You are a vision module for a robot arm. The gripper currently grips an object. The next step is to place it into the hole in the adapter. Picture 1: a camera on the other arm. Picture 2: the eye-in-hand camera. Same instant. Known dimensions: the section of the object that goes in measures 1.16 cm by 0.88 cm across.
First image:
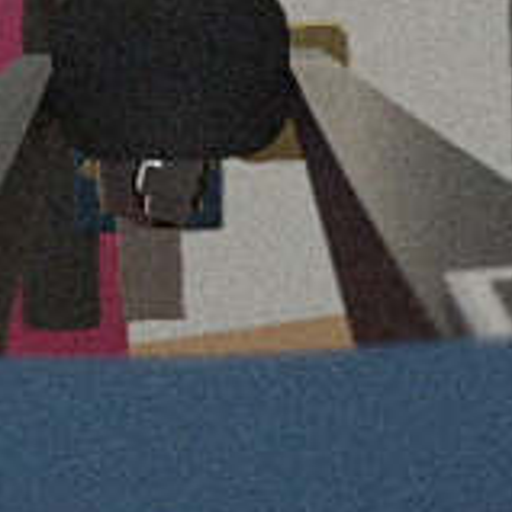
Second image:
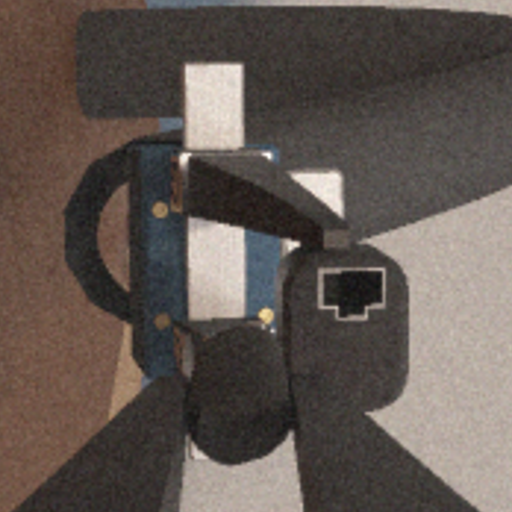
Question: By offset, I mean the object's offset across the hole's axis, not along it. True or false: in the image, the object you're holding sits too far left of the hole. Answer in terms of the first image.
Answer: True
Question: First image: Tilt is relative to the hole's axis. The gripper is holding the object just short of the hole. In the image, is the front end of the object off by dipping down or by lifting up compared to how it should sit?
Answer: up
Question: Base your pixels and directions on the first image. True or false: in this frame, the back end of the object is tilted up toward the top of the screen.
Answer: False
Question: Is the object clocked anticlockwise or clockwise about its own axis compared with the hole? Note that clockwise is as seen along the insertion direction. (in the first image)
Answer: Anticlockwise
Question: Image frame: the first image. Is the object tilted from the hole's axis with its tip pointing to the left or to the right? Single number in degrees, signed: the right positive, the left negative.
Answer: 3
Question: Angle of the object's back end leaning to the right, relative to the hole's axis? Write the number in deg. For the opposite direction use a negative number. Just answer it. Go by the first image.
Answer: -3
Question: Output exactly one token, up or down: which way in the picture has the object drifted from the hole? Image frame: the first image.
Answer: down
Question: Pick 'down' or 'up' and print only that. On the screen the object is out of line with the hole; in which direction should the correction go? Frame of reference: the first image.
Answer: up
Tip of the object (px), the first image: (175, 187)
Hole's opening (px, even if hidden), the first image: (230, 50)
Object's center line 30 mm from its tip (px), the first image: (167, 164)
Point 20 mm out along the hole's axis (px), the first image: (224, 43)
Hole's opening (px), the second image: (352, 288)
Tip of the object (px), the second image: (238, 344)
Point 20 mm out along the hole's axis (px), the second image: (366, 303)
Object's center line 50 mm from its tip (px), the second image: (239, 421)
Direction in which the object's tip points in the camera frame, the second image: [-0.03, -0.07, 1.00]
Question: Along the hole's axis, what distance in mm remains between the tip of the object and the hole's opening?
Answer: Can't tell exactly from this far: about 4 to 24 mm. A closer look would help.
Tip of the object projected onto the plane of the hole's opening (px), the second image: (236, 335)
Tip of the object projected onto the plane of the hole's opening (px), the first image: (176, 197)
